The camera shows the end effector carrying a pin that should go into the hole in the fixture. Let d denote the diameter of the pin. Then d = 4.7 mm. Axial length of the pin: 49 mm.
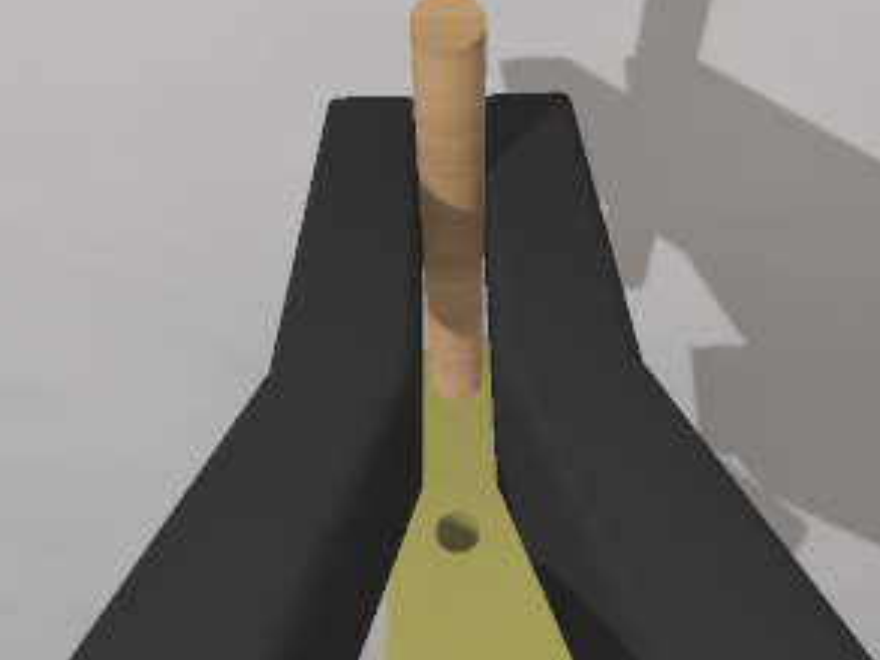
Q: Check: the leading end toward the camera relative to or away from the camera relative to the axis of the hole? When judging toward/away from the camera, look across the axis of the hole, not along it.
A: Toward
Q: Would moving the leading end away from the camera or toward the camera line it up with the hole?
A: Away
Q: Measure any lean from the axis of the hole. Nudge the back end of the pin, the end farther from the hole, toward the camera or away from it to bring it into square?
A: Away from it
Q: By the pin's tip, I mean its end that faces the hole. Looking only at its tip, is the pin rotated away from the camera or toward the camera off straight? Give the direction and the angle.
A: Away from the camera, 2°
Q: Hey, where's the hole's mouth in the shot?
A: (458, 531)
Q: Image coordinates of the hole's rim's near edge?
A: (458, 553)
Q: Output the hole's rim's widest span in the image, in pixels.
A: 45
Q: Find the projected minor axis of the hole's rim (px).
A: 42
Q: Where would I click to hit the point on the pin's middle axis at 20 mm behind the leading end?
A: (454, 263)
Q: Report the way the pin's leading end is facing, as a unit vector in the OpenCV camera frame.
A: [-0.01, 0.53, 0.85]
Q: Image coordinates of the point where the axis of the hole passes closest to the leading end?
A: (458, 369)
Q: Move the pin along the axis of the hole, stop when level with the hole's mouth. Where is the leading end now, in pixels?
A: (457, 538)
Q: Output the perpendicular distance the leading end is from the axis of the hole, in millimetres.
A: 0.8
